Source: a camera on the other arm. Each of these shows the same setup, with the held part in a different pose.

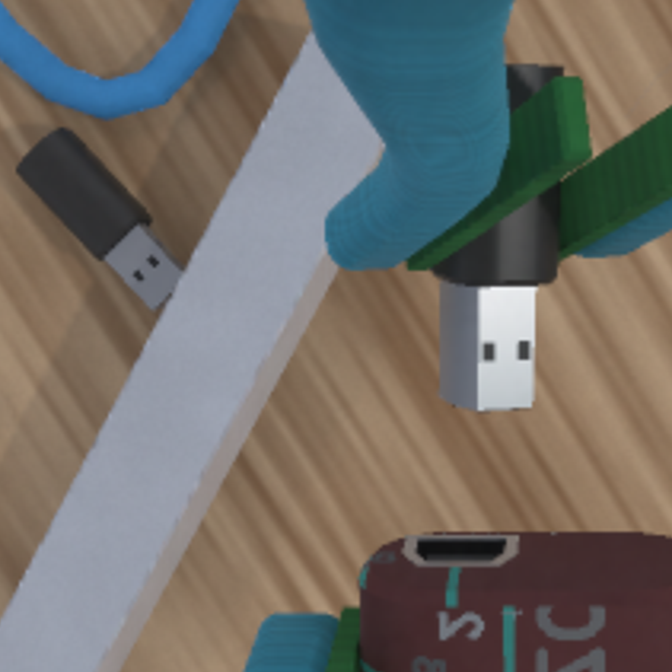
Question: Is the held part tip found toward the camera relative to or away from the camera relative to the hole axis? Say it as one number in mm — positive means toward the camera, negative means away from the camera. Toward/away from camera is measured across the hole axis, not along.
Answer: -7.1
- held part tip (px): [490, 403]
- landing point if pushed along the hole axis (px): [491, 529]

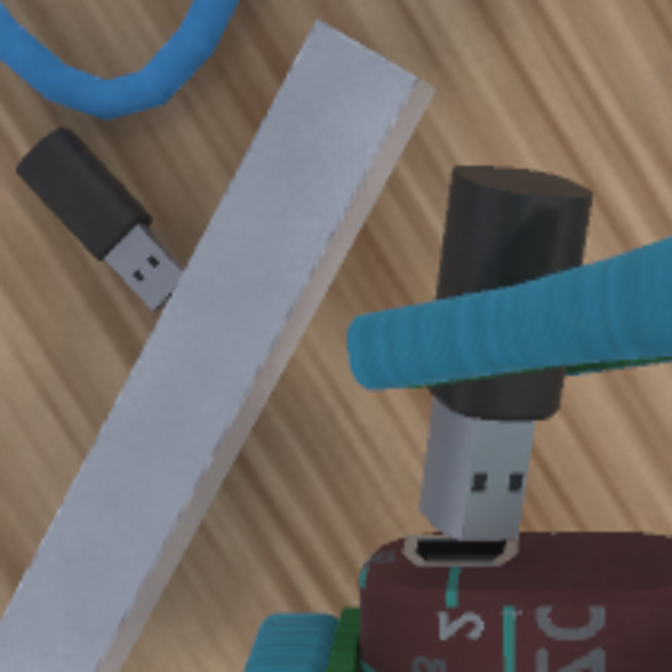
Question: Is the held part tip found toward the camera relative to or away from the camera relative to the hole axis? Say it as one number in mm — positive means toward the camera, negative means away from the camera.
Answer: +4.7
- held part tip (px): [473, 526]
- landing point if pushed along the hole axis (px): [473, 565]

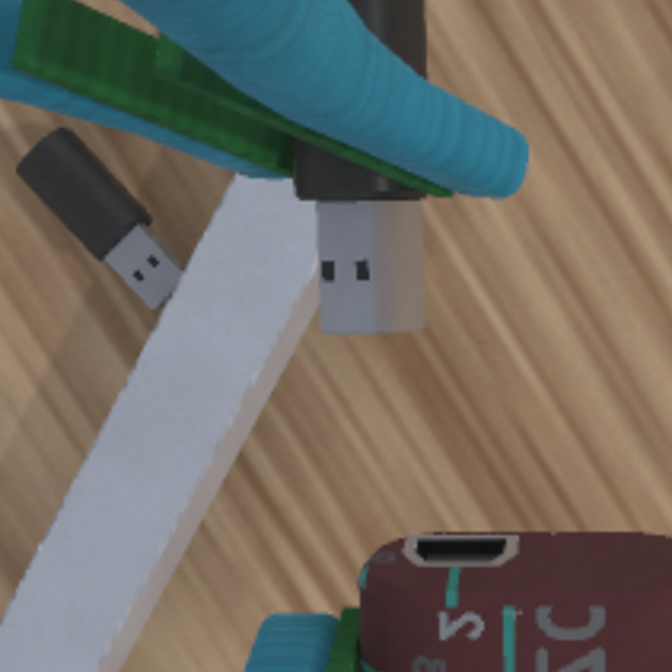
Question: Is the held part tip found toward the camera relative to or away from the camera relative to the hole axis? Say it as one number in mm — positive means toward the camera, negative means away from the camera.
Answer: -1.7
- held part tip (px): [368, 332]
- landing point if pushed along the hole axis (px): [374, 547]
